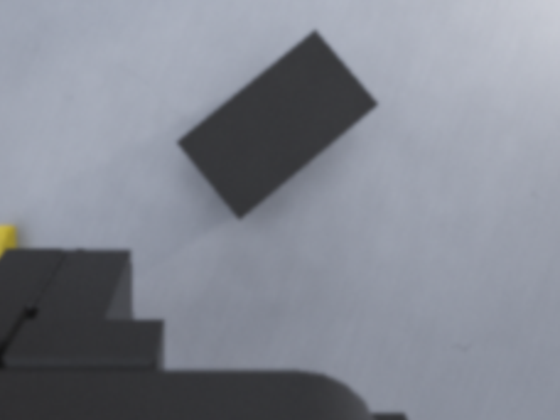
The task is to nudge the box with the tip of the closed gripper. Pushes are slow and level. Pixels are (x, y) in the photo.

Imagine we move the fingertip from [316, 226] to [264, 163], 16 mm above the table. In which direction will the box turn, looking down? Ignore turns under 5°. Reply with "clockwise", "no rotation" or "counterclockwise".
clockwise
